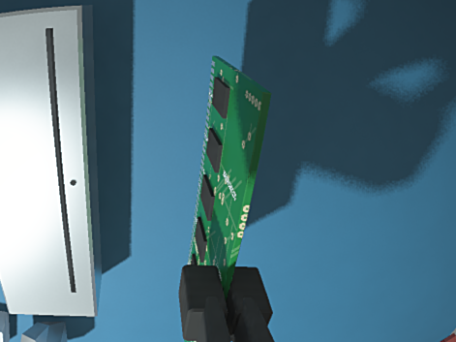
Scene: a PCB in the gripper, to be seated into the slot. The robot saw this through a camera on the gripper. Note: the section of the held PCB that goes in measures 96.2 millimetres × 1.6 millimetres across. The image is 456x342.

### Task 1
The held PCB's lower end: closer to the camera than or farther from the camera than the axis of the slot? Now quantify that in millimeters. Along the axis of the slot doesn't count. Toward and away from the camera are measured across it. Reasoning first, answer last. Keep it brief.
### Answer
Leading end at (198, 204), slot at (61, 182)
Gap along the axis ≈ 0.5 mm
Pushed straight in, it lands at (197, 204)
Its miss has a component of 16.9 px farther from the camera
Scale that way ≈ 2.74 px/mm
Offset = 16.9 / 2.74 = 6.2 mm
Final answer: 6.2 mm farther

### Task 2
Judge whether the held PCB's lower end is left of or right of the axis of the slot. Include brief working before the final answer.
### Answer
Leading end at (198, 204), slot at (61, 182)
Gap along the axis ≈ 0.5 mm
Pushed straight in, it lands at (197, 204)
Its miss has a component of 138.8 px right
Scale that way ≈ 3.16 px/mm
Offset = 138.8 / 3.16 = 43.9 mm
Final answer: right

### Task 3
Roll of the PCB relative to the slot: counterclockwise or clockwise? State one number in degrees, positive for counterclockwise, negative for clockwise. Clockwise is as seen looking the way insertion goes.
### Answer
0

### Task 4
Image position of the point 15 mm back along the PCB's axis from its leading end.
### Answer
(205, 230)

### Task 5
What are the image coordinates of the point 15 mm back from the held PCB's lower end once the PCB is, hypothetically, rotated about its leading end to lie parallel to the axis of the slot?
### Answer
(204, 231)
